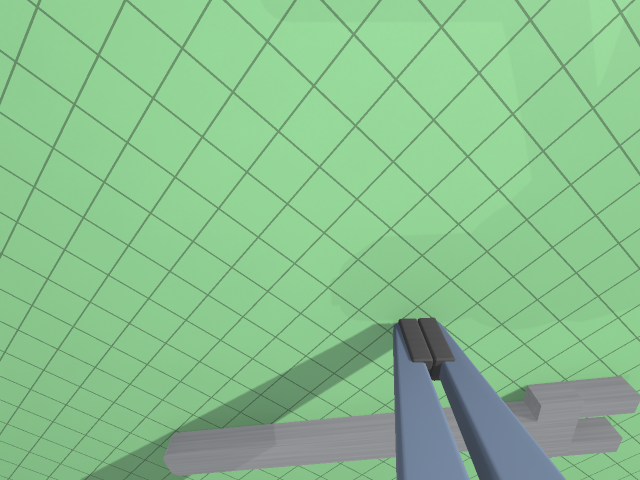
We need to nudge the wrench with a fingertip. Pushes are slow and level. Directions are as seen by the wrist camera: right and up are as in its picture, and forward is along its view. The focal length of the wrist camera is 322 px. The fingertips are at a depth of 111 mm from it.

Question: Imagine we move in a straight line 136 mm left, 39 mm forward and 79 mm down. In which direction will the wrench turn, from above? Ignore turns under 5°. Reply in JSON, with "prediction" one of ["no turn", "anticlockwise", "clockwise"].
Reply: {"prediction": "no turn"}
